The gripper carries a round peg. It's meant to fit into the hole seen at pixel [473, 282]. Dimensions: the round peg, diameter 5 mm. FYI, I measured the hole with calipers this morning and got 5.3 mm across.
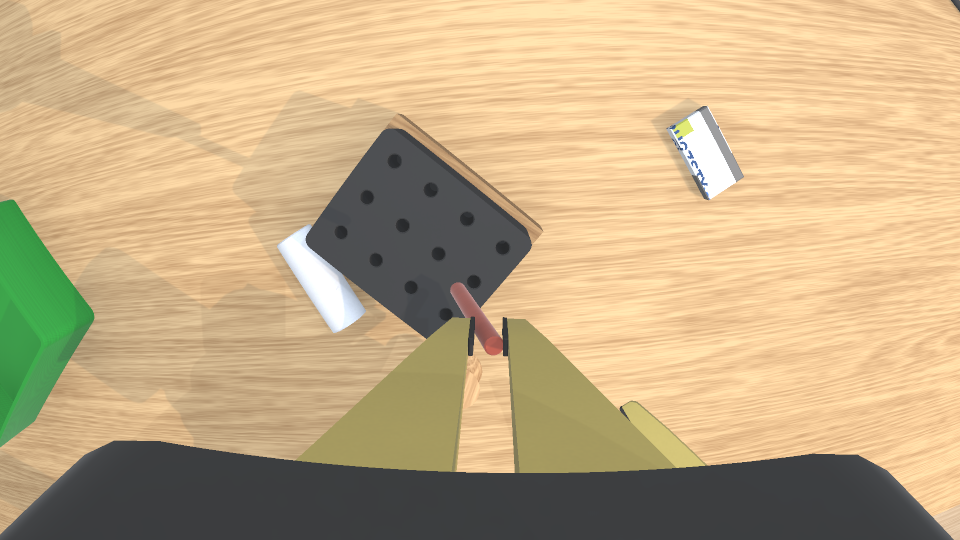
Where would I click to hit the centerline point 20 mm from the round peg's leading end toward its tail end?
(469, 308)
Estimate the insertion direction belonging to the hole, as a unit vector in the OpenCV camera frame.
[0.02, -0.25, 0.97]
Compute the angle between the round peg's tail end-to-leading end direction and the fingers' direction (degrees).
14
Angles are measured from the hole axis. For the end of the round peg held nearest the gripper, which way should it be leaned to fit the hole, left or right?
left
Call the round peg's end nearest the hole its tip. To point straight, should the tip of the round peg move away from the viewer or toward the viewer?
toward
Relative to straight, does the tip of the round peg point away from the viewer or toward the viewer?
away
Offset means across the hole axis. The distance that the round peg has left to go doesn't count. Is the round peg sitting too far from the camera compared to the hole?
No
